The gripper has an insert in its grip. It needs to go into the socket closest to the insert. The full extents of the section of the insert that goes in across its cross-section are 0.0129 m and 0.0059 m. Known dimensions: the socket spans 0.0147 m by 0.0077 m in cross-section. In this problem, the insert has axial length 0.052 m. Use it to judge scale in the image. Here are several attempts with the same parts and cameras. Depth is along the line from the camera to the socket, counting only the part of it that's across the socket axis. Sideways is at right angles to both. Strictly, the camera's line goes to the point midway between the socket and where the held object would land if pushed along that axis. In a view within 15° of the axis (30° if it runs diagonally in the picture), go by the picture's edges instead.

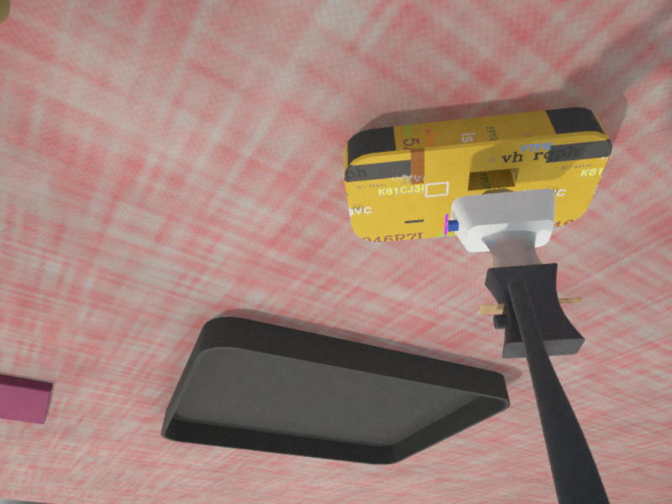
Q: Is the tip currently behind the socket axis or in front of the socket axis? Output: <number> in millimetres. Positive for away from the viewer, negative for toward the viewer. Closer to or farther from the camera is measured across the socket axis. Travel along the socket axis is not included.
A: 0.6
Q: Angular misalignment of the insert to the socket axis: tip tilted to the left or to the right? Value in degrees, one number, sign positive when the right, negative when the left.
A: 0
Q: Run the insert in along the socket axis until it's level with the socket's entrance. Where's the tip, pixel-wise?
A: (492, 181)
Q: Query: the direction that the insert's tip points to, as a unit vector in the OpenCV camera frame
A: [-0.01, -0.79, 0.62]
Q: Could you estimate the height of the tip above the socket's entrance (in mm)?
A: 4.6

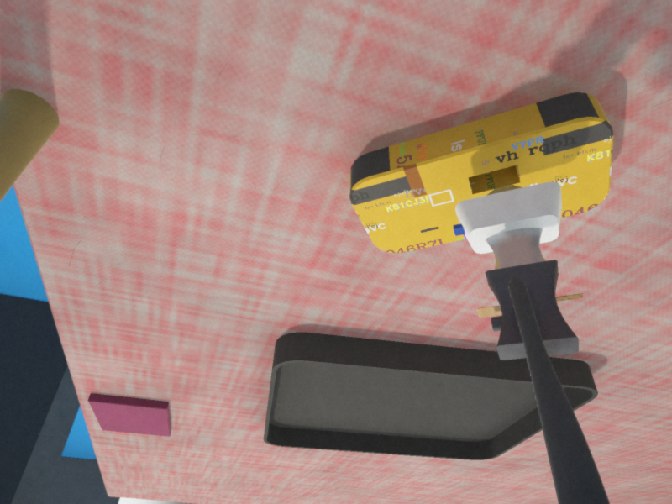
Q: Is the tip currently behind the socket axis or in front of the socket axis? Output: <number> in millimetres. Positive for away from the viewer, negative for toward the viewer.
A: -0.5
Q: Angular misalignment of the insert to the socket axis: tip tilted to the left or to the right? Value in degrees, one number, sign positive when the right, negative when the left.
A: 2
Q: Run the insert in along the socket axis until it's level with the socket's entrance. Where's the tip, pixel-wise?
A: (500, 177)
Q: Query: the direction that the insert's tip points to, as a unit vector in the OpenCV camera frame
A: [0.06, -0.80, 0.60]
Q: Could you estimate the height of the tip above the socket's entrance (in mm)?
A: 5.3
